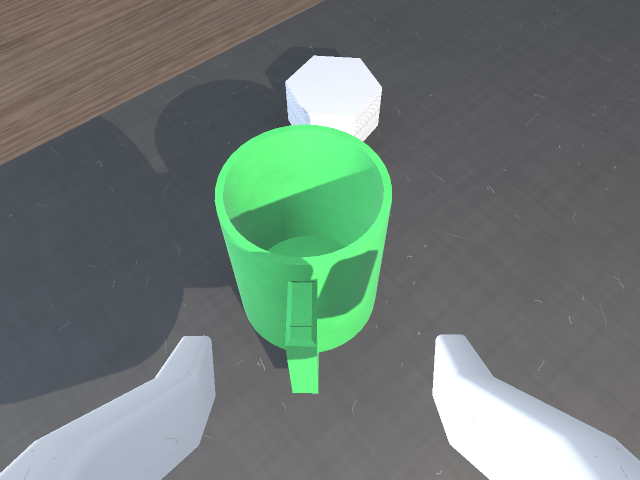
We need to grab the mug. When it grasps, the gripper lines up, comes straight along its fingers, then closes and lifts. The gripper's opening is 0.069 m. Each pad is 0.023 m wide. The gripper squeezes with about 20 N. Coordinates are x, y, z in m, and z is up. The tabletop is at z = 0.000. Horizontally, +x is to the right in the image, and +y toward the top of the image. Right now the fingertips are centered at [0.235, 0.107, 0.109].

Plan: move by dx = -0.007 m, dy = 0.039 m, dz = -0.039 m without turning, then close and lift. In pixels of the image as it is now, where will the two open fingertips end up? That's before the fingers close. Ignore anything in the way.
[223, 310] and [391, 309]

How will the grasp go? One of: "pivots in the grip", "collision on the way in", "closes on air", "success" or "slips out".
success

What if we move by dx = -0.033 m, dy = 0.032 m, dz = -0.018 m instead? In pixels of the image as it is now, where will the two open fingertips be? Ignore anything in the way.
[143, 301] and [328, 300]

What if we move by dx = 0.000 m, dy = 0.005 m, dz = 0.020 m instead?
[203, 326] and [443, 325]
